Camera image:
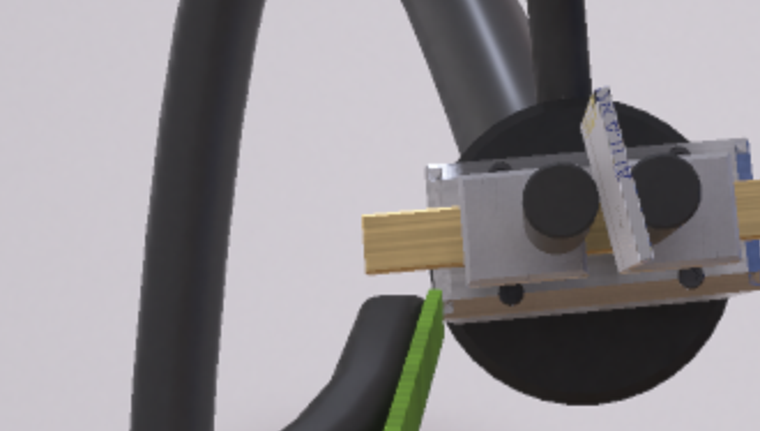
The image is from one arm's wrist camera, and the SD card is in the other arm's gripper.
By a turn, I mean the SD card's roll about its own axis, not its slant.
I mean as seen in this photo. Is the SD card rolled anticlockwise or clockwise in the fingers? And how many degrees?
9.3° anticlockwise
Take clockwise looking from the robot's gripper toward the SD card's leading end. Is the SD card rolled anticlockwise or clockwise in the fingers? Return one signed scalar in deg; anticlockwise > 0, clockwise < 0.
-9.3
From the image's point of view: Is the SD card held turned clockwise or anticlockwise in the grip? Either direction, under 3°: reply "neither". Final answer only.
Anticlockwise
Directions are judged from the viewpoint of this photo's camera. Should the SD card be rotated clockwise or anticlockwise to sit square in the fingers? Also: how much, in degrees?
9.3° clockwise
